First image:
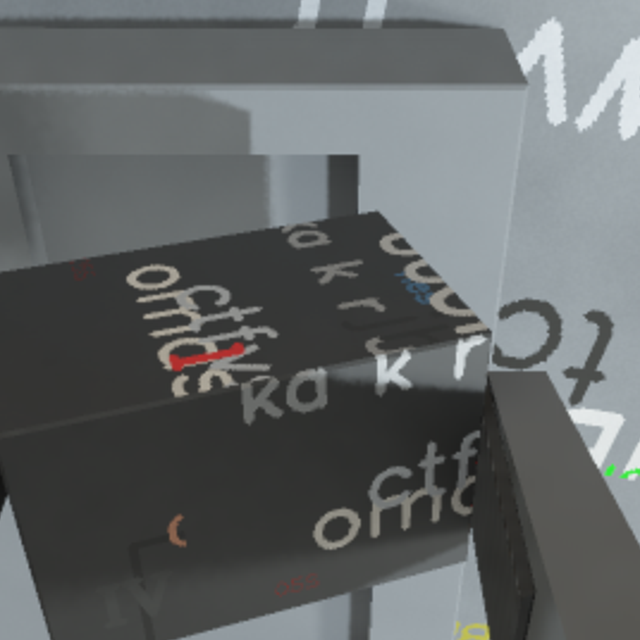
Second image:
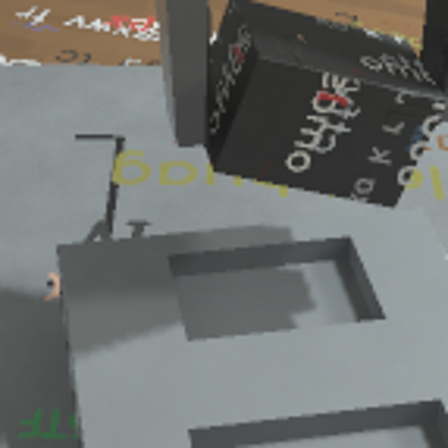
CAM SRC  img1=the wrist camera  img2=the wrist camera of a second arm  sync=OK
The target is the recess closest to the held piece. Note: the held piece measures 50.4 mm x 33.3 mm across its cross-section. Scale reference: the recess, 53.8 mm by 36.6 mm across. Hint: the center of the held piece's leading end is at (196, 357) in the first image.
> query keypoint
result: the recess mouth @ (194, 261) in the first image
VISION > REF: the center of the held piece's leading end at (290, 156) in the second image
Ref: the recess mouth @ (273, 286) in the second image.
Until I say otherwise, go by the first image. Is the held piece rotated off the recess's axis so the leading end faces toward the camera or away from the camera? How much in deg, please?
away, 7°
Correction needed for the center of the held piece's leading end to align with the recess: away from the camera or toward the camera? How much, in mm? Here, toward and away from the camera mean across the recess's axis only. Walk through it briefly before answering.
The first image: leading end at (196, 357), recess at (194, 261)
The second image: leading end at (290, 156), recess at (273, 286)
Let g be the gap along the axis, d the offset away from the first image's camera, and s the offset to the right in the first image
s ≈ 2.7 mm
In the first image it looks 12.1 mm out along the axis: 0.5 g + 0.87 d - 0.01 s = 12.1
In the second image it looks 34.1 mm out along the axis: 0.77 g - 0.64 d = 34.1
Solving: g = 37.8 mm, d = -7.8 mm
So: away, 7.8 mm
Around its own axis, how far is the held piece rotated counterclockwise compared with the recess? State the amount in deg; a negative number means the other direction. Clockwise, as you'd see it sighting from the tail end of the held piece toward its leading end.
0
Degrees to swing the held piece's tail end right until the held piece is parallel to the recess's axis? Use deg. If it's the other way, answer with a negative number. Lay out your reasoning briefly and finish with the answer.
Leading end at (196, 357)
30 mm back along its center line: (261, 496)
If it were straight, that would be at (170, 514)
The difference has a component of 86.6 px right
At about 9.22 px/mm, that's 86.6 / 9.22 = 9.4 mm
Its tail end leans asin(9.4 / 30) = 18° that way, so its leading end points left
So: -18
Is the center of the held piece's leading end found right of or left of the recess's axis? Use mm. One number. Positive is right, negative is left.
2.7
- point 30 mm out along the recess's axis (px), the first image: (174, 365)
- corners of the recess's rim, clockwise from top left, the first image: (7, 154), (359, 154), (355, 353), (53, 353)
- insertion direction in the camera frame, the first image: [-0.01, -0.67, 0.75]
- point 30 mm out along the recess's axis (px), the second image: (277, 197)
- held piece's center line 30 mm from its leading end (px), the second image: (334, 55)
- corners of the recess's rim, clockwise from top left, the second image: (167, 255), (350, 236), (386, 319), (187, 341)
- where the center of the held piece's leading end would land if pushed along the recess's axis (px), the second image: (283, 268)
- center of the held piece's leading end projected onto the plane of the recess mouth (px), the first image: (219, 223)
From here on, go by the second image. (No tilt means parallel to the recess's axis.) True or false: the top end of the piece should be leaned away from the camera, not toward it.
False
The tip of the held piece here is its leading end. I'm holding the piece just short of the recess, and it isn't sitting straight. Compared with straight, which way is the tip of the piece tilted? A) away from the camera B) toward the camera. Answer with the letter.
B
